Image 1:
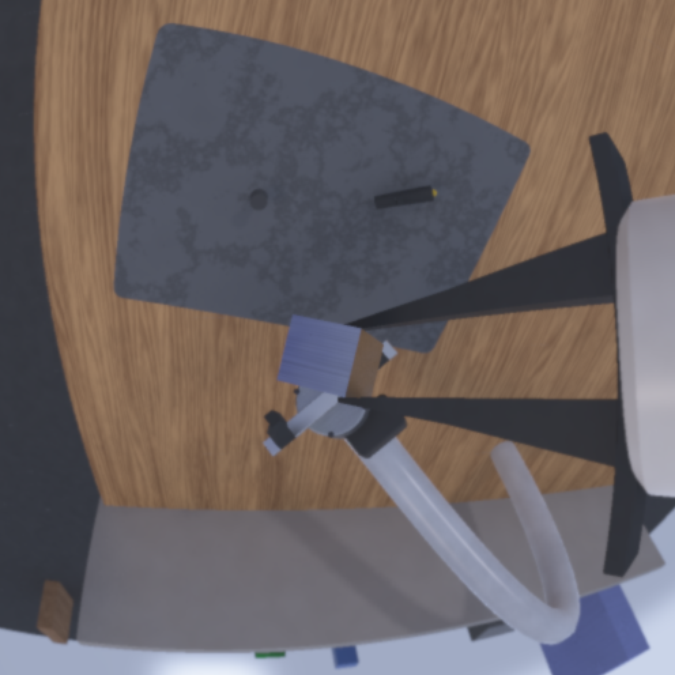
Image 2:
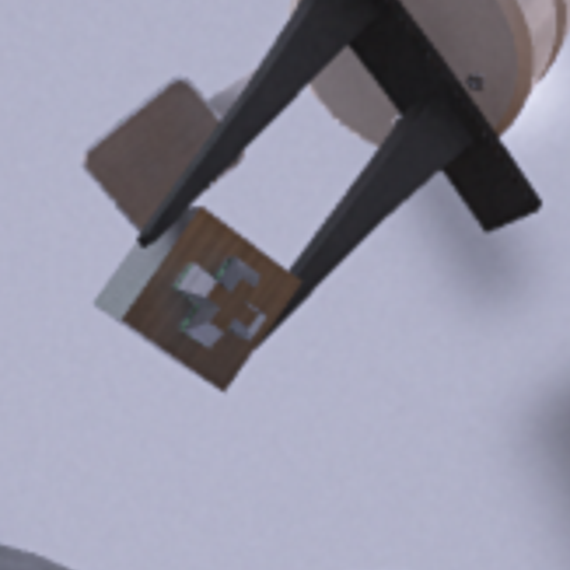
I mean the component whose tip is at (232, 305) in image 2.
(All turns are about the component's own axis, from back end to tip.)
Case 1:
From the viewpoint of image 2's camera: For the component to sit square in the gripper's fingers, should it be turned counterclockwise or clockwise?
clockwise
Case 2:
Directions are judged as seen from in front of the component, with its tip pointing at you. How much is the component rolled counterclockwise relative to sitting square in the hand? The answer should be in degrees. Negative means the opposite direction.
14
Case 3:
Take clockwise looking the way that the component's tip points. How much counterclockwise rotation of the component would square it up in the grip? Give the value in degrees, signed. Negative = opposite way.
14
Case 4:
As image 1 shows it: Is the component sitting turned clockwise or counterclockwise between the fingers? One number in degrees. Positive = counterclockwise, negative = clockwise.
-14
